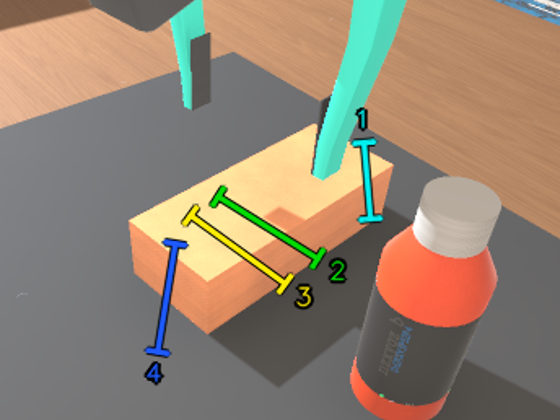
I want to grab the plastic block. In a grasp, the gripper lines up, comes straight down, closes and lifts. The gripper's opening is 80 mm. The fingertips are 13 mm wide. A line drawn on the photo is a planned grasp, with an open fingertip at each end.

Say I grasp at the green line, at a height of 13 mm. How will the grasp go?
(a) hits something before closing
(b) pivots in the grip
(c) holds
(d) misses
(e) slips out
c
